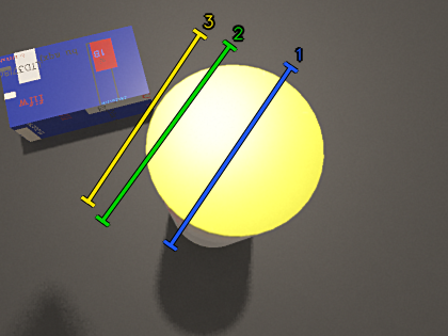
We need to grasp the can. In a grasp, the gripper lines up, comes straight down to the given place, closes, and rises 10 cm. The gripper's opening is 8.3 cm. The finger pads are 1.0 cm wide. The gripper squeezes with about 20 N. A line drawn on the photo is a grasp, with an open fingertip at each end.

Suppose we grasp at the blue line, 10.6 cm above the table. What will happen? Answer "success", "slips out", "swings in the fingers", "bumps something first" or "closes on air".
success
